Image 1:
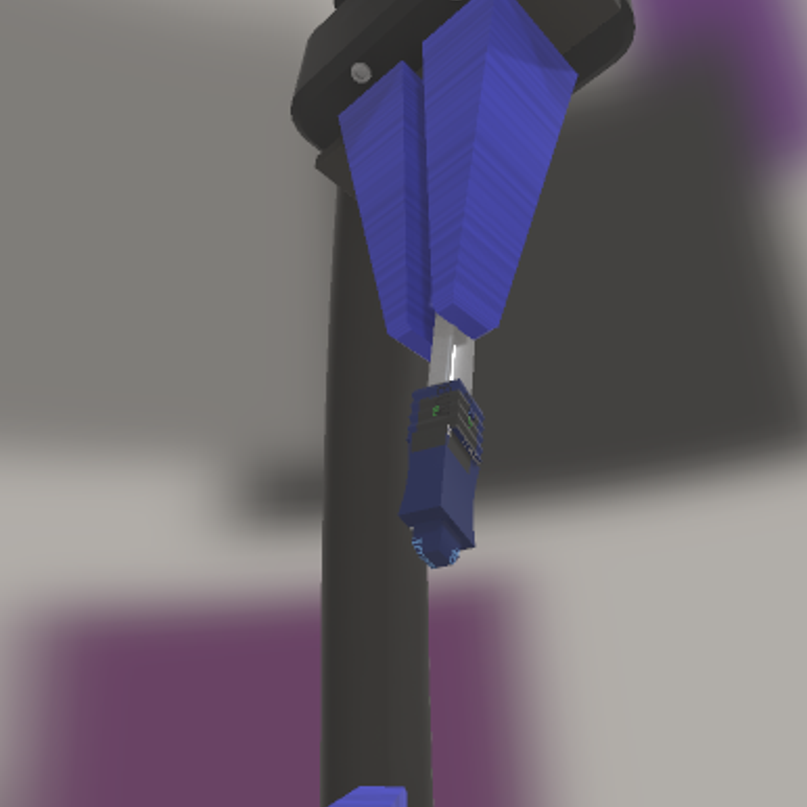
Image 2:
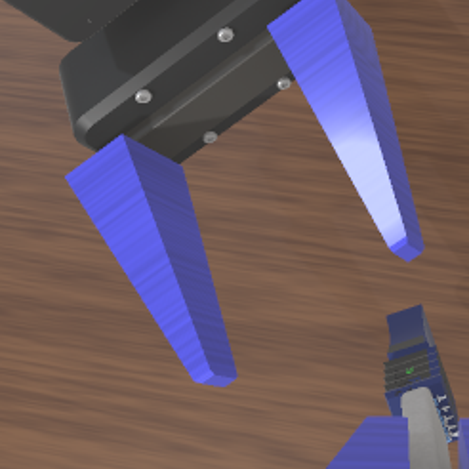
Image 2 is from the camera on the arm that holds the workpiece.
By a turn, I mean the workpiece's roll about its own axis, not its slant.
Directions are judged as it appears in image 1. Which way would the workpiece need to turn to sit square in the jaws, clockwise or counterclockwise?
Counterclockwise

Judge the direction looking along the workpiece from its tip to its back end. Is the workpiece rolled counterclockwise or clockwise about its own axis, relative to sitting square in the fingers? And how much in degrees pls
19.1 degrees clockwise

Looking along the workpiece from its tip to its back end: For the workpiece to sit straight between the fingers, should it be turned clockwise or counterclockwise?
Counterclockwise

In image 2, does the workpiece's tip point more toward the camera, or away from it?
Away
